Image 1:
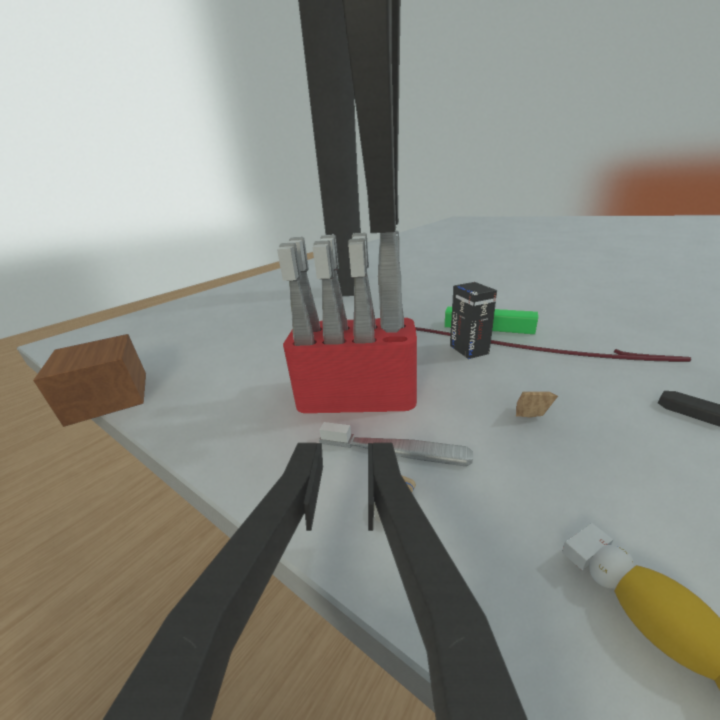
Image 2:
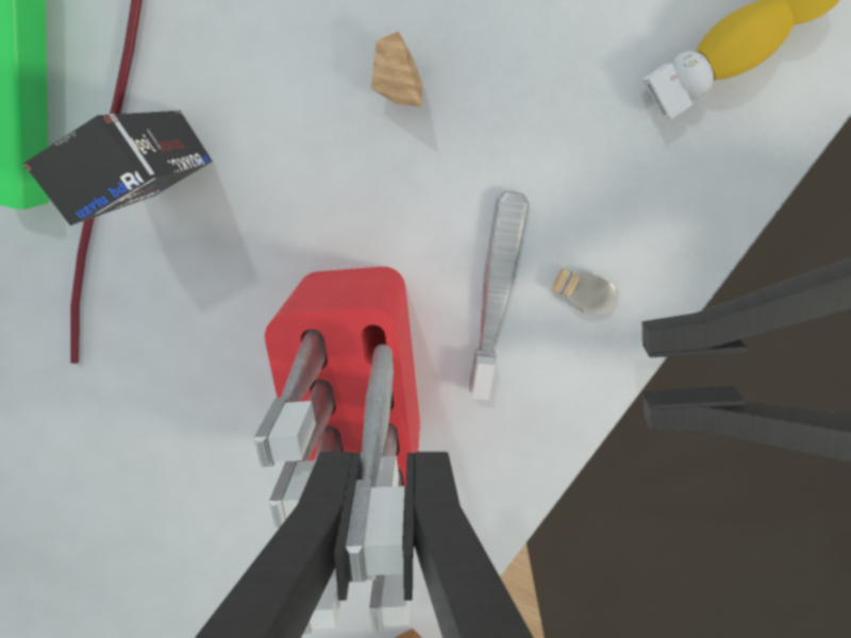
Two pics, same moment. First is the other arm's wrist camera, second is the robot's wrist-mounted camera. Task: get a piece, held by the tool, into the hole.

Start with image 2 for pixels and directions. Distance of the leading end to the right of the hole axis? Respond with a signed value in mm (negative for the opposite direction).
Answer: 5
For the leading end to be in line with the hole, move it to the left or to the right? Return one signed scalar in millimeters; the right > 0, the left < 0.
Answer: -5
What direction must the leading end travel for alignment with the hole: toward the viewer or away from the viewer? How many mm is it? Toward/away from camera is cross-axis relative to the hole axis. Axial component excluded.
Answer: Toward, 1 mm
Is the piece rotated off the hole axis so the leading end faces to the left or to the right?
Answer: Left
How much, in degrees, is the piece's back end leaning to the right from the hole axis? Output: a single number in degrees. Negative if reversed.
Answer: 2
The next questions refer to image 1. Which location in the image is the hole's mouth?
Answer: (395, 339)
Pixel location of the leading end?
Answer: (391, 331)
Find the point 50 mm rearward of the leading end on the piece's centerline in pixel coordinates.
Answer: (388, 264)
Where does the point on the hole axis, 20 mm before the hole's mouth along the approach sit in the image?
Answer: (394, 315)
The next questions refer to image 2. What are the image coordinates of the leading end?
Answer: (384, 358)
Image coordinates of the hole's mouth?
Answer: (374, 345)
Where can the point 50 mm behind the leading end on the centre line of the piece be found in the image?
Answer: (375, 424)
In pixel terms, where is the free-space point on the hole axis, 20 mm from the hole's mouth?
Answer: (369, 366)
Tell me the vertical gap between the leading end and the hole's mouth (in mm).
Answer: 9 mm
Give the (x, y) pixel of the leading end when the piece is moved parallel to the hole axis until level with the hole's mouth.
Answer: (386, 349)
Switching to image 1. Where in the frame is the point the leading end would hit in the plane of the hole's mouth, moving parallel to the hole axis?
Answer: (392, 341)
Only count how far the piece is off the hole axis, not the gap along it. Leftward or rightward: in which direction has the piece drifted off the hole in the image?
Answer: Leftward
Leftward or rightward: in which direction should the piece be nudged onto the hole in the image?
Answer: Rightward
